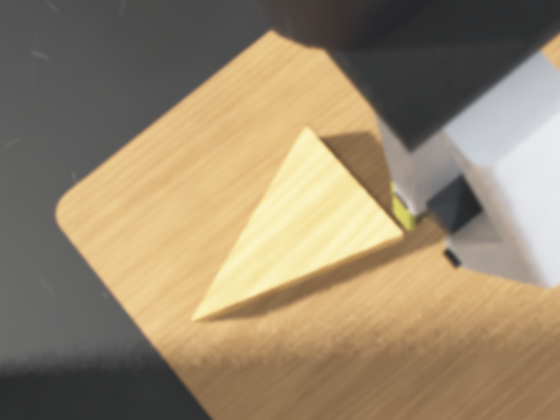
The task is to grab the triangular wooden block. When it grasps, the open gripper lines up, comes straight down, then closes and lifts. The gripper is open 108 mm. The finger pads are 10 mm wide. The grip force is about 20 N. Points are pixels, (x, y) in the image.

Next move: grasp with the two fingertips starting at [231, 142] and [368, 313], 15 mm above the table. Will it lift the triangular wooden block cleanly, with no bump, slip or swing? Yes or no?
Yes
